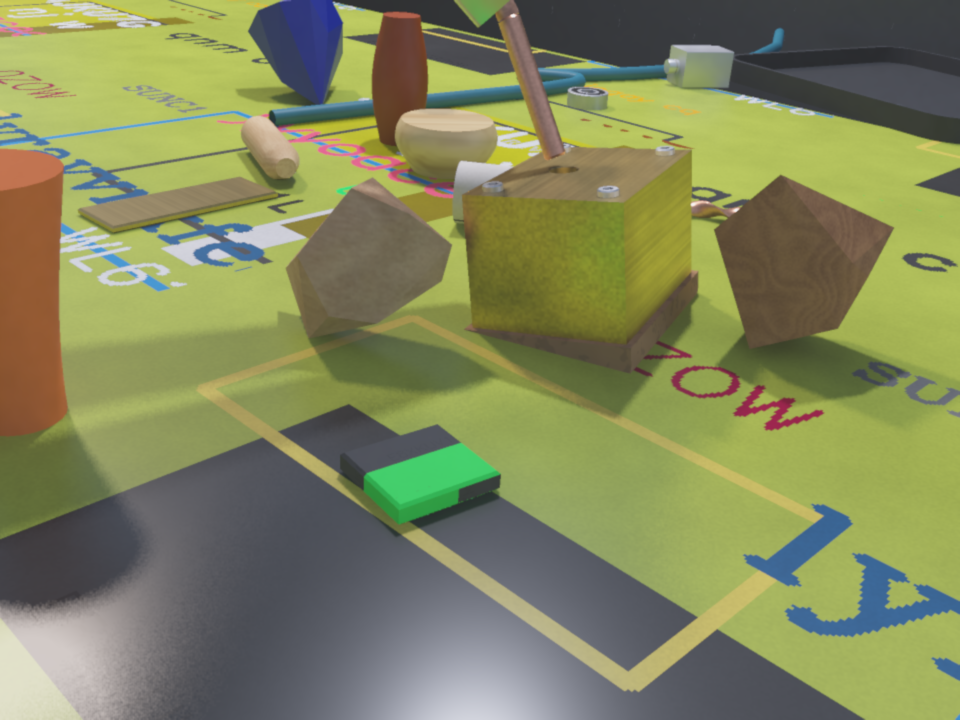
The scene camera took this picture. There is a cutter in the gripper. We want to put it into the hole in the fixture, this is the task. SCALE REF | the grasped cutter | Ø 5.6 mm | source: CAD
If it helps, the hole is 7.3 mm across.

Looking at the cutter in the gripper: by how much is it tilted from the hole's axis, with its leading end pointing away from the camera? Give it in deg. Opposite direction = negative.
-12
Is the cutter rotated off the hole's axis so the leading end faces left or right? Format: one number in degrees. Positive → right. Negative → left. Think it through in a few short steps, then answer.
Leading end at [555, 157]
30 mm back along its center line: [516, 40]
If it were straight, that would be at [550, 32]
The difference has a component of 34.7 px left
At about 4.13 px/mm, that's 34.7 / 4.13 = 8.4 mm
Its tail end leans asin(8.4 / 30) = 16° that way, so its leading end points right
Answer: 16
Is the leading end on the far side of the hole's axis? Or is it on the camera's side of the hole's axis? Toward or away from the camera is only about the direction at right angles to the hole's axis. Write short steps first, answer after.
Leading end at [555, 157], hole at [563, 169]
Gap along the axis ≈ 2.4 mm
Pushed straight in, it lands at [556, 166]
Its miss has a component of 3.4 px away from the camera
Scale that way ≈ 0.88 px/mm
Offset = 3.4 / 0.88 = 3.9 mm
Answer: far side
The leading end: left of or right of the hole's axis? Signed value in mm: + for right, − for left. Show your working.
Leading end at [555, 157], hole at [563, 169]
Gap along the axis ≈ 2.4 mm
Pushed straight in, it lands at [556, 166]
Its miss has a component of 7.4 px left
Scale that way ≈ 4.02 px/mm
Offset = 7.4 / 4.02 = 1.8 mm
Answer: -1.8
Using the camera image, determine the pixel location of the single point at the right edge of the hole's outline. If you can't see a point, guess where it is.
[578, 169]
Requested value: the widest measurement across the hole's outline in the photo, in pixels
29
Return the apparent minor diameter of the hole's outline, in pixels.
7
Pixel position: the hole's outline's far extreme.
[563, 166]
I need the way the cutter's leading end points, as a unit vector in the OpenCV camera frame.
[0.33, 0.93, 0.14]
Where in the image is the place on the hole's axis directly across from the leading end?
[563, 160]
